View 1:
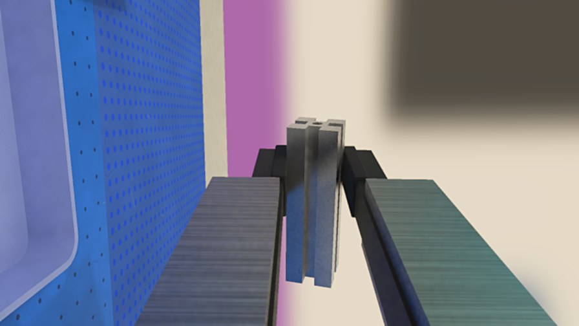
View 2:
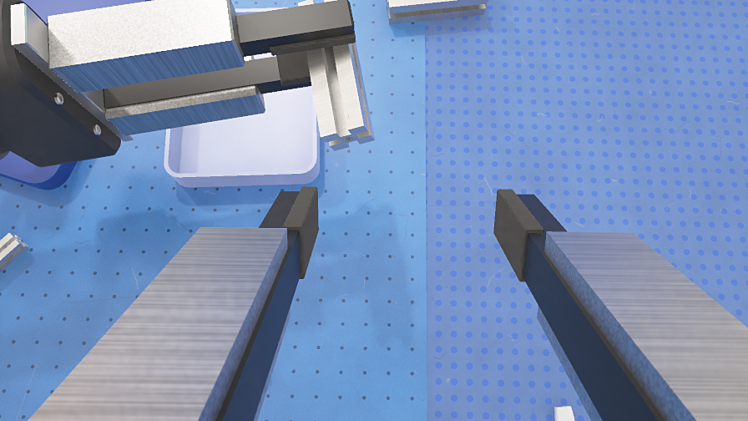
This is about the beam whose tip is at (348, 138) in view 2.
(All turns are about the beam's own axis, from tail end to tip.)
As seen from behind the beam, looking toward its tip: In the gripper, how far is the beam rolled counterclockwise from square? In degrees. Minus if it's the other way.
-14

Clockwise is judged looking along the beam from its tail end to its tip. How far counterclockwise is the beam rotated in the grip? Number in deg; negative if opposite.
-14
